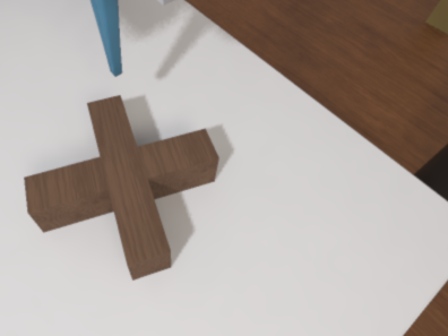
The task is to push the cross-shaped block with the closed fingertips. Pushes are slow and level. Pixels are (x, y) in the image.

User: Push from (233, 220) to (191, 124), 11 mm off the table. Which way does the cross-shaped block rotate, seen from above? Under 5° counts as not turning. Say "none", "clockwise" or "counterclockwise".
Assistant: counterclockwise
